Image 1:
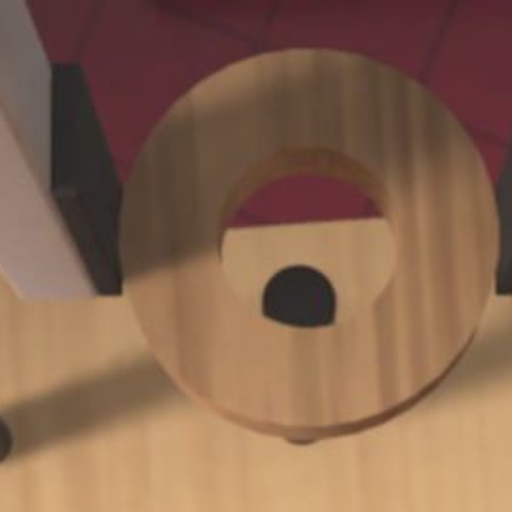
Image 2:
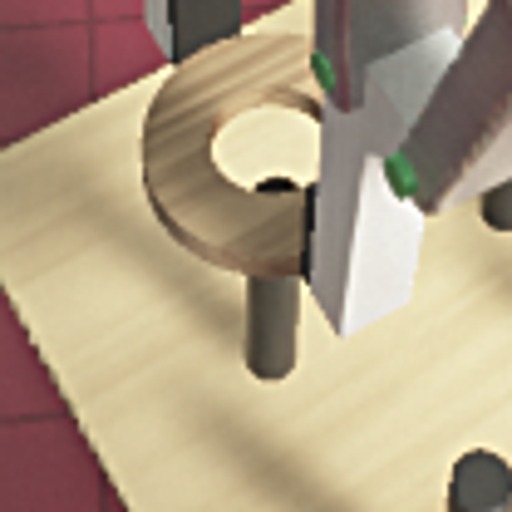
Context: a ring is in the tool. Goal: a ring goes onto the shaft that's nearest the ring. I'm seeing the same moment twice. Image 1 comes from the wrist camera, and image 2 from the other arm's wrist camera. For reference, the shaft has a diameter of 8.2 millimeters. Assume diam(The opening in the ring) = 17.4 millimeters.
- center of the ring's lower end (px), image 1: [308, 260]
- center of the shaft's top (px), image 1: [299, 300]
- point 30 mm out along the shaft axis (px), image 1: [295, 136]
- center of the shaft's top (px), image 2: [277, 198]
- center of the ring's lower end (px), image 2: [272, 158]
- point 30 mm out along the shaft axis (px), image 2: [283, 60]
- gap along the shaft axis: 8.2 mm
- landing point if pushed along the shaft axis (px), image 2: [271, 194]
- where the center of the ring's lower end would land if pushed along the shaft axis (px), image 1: [308, 295]
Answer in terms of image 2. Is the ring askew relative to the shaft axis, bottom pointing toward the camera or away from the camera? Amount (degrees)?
0.0°
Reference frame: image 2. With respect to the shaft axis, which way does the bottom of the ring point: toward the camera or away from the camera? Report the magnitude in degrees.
0.0°
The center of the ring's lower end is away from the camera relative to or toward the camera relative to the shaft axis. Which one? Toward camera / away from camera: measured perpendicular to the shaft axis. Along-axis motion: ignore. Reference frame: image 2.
away
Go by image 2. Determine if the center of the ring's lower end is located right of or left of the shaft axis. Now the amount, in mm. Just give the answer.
left, 0.9 mm
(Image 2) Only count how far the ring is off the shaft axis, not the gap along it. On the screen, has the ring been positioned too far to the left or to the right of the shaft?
It has been positioned too far to the left.
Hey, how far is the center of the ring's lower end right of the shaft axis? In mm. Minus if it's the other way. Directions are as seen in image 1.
1.0
